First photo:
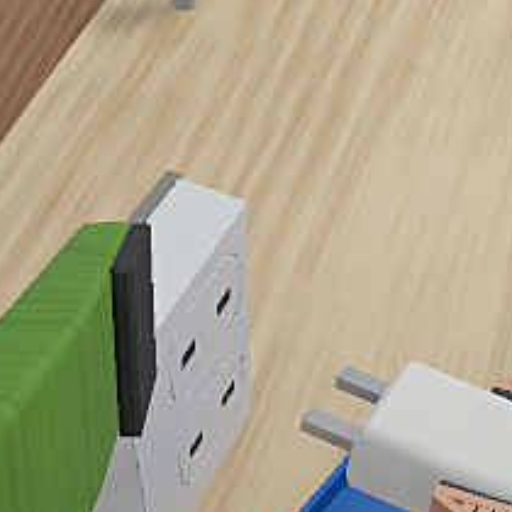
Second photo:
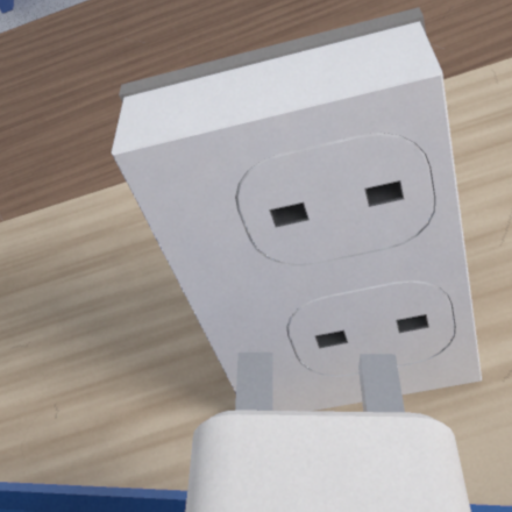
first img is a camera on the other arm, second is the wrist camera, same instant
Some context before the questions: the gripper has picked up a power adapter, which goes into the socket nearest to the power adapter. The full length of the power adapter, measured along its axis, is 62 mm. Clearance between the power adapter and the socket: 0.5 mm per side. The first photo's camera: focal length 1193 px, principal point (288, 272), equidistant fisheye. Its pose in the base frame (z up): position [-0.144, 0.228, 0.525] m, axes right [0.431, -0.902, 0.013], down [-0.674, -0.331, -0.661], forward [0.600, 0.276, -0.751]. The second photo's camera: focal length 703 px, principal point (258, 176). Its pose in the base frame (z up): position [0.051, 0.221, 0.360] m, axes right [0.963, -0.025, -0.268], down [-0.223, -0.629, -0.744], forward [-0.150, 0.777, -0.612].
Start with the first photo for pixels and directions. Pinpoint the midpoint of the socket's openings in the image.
(206, 327)
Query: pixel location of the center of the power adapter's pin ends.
(322, 396)
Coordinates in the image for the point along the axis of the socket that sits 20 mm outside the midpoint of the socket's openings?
(267, 351)
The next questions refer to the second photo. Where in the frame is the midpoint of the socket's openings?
(336, 204)
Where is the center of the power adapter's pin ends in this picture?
(315, 357)
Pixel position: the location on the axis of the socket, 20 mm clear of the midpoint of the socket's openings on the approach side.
(347, 269)
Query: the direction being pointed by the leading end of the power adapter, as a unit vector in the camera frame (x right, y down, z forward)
[0.02, -0.64, 0.77]
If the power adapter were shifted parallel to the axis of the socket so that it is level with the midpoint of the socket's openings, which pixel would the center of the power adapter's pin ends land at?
(300, 208)
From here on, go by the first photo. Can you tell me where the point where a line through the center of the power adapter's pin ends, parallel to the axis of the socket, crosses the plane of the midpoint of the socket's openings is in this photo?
(192, 345)
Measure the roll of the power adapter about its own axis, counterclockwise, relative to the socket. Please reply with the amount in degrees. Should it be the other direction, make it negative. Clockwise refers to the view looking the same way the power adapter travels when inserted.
-16
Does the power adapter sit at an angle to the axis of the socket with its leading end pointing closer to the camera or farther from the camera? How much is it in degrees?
1 degree farther
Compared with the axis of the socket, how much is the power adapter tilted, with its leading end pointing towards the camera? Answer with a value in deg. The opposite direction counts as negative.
-1
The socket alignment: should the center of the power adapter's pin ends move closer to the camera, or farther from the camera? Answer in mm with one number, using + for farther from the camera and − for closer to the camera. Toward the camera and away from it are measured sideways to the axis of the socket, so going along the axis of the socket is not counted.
5.6
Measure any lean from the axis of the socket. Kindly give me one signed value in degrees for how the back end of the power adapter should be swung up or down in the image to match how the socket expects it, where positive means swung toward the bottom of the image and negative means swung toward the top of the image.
-2°
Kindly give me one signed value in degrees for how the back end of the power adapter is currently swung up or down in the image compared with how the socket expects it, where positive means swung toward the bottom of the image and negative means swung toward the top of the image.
+2°
